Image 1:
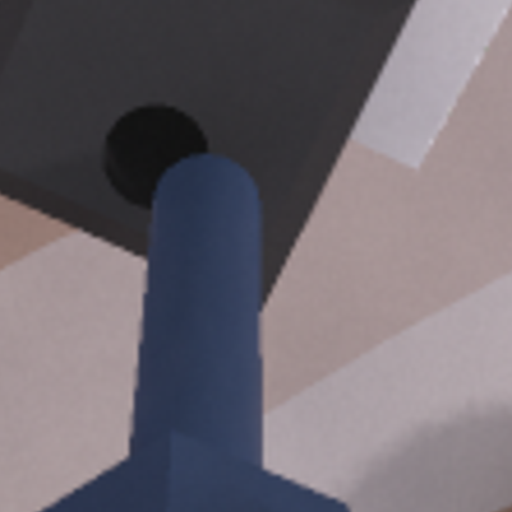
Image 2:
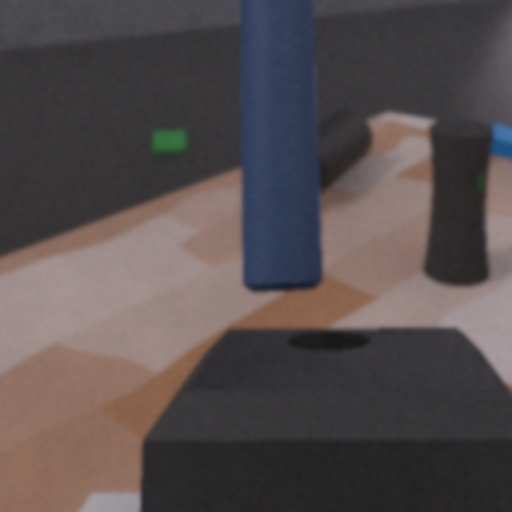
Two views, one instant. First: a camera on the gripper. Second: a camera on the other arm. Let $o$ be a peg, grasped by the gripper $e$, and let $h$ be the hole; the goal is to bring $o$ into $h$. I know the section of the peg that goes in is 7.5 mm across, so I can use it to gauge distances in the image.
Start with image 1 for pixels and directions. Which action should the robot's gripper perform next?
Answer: Swing the peg's tail end 7° toward the top of the picture, pivoting on its tip. Move the peg 3.7 mm left and 1.9 mm toward the top of the picture. Then slide it straight in.
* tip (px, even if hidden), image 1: [206, 200]
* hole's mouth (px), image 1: [155, 157]
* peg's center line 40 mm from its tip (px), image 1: [194, 482]
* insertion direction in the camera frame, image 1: [0.03, -0.36, 0.93]
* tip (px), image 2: [283, 290]
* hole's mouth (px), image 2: [328, 340]
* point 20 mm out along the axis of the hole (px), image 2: [327, 118]
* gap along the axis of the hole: 4.4 mm
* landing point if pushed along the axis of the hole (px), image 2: [283, 340]
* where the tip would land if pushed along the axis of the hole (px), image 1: [206, 184]
